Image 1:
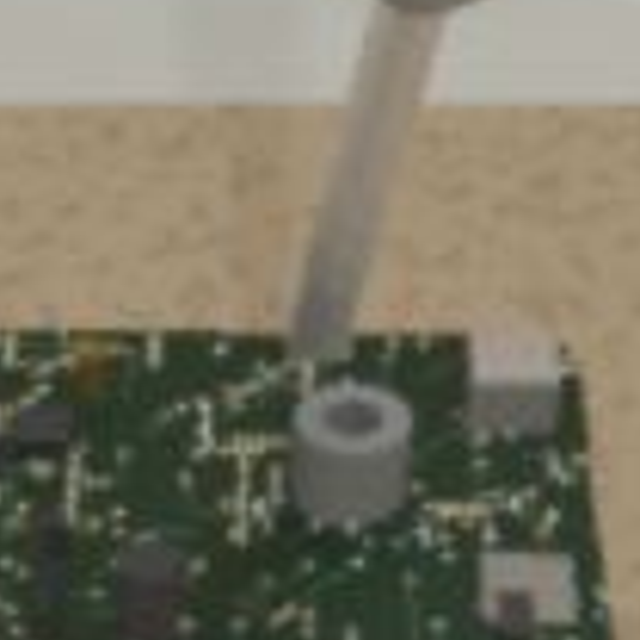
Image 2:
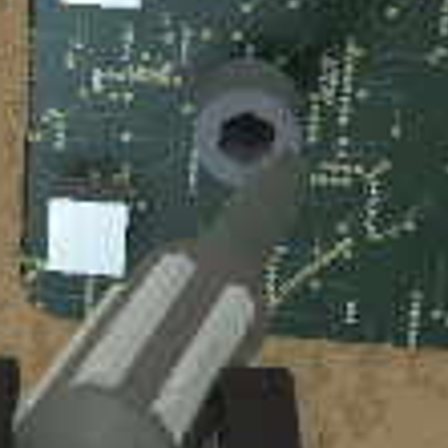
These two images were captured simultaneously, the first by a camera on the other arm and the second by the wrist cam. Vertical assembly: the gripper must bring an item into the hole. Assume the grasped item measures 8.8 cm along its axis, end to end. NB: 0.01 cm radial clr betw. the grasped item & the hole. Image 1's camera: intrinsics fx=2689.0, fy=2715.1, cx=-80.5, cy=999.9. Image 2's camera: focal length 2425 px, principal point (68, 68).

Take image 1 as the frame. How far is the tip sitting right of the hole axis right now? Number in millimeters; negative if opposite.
-5

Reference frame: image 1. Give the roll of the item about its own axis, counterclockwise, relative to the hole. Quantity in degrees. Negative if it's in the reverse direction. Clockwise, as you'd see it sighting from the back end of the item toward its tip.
+1

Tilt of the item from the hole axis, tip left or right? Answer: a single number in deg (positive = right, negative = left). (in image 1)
-10

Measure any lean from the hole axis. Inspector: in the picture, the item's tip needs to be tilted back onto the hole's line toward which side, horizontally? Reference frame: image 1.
Right

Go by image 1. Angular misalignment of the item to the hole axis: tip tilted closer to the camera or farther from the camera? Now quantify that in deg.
Farther, 8 deg

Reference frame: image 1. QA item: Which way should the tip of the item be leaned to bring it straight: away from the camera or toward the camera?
The tip should be leaned 8° toward the camera.
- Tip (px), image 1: (313, 343)
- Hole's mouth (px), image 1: (352, 418)
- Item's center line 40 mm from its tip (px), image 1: (409, 10)
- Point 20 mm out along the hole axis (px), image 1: (365, 250)
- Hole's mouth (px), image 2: (246, 138)
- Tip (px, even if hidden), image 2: (284, 174)
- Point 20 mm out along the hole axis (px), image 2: (239, 216)
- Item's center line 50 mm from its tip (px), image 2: (186, 326)
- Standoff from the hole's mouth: 9 mm
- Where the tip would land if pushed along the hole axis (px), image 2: (286, 139)
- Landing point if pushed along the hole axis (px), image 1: (309, 419)

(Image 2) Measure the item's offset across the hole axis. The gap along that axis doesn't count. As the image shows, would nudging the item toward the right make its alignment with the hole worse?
Yes
